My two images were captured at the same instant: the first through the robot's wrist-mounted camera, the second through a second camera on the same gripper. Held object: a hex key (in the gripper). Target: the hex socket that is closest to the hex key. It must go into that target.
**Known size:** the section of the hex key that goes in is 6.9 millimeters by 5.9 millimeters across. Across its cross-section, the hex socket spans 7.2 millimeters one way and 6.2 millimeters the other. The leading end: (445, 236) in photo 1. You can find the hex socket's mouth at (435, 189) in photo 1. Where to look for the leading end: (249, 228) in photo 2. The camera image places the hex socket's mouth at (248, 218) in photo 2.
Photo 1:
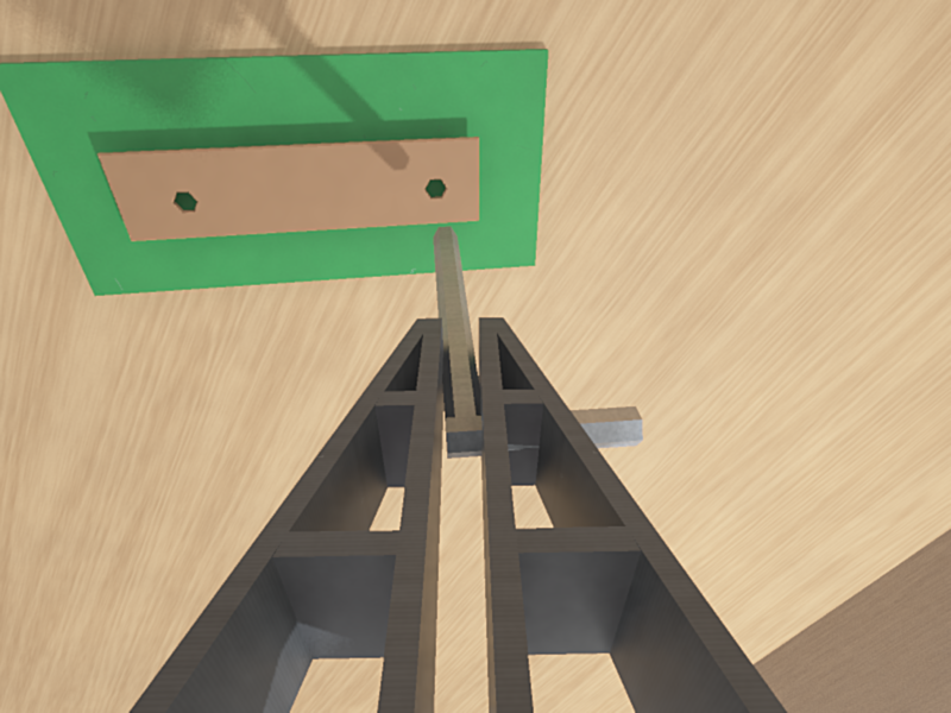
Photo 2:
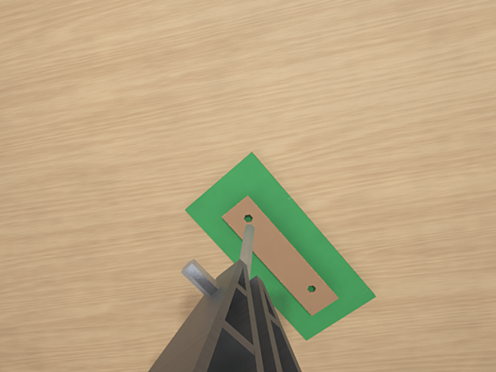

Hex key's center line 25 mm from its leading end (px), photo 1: (449, 276)
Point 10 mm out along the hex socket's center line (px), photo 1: (438, 200)
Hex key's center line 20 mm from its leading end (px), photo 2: (247, 242)
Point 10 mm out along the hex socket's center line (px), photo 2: (247, 223)
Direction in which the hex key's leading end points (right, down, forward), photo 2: [0.06, -0.28, 0.96]
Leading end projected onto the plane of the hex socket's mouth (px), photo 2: (252, 214)
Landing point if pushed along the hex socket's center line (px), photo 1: (437, 203)
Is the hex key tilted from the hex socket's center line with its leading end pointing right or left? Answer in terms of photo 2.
Left
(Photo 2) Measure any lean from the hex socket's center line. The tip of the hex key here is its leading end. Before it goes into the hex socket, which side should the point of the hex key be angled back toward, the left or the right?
It should be angled back toward the right.
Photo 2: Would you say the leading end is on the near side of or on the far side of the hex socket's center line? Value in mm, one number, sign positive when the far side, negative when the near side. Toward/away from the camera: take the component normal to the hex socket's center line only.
-4
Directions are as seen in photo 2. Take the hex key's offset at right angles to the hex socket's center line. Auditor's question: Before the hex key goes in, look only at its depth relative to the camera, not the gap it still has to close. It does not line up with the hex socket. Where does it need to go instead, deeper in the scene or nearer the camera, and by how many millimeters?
Deeper in the scene, 4 mm
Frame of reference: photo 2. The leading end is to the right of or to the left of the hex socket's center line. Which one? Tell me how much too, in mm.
2 mm right
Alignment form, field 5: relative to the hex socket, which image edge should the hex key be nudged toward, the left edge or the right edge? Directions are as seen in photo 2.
Left edge
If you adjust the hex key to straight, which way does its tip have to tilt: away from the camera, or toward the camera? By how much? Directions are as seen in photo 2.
Away from the camera, 2 degrees
